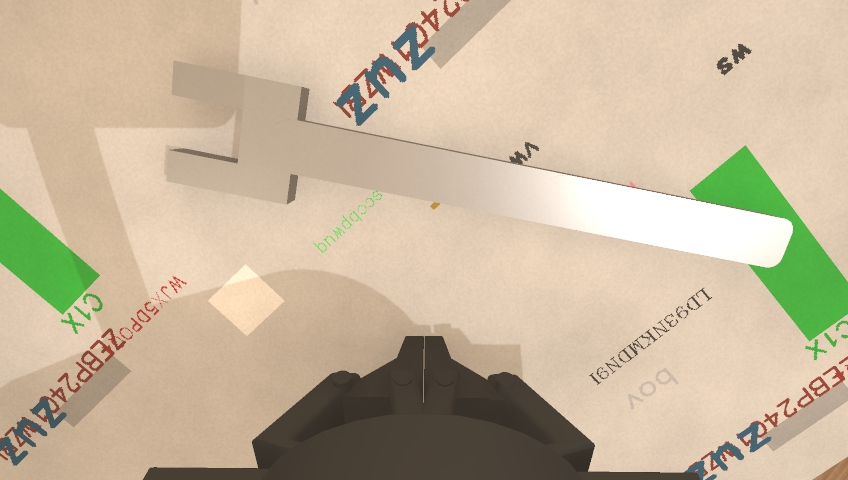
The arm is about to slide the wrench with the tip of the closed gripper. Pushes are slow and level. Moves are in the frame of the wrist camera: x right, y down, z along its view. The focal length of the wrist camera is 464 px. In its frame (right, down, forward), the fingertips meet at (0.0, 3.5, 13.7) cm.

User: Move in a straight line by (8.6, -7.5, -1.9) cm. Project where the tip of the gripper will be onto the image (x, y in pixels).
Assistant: (763, 81)

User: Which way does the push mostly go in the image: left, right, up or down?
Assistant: right

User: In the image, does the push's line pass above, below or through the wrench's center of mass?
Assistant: Below it

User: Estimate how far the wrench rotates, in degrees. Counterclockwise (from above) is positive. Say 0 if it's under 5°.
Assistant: 27

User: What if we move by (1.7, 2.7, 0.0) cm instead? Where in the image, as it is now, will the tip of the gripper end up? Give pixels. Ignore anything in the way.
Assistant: (481, 451)
